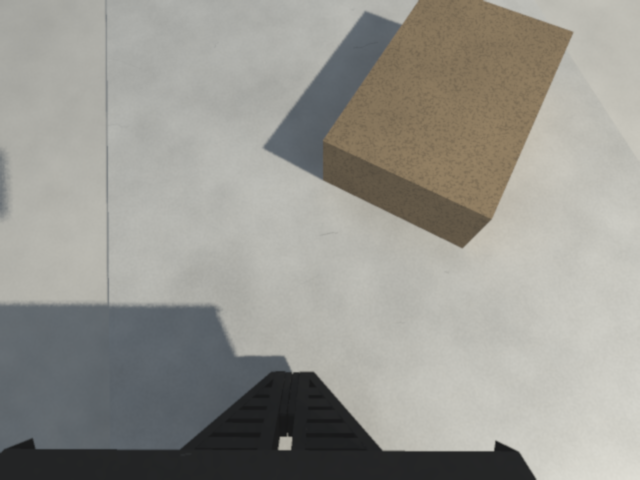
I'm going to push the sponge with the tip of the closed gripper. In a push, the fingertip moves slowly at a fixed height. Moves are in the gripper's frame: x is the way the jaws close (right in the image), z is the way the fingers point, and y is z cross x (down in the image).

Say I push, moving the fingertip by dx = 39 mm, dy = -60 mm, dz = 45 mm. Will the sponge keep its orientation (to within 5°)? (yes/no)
yes

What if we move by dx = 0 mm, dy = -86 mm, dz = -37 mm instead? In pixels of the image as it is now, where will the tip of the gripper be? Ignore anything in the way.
(263, 76)

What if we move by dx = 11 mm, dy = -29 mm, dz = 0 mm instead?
(325, 299)
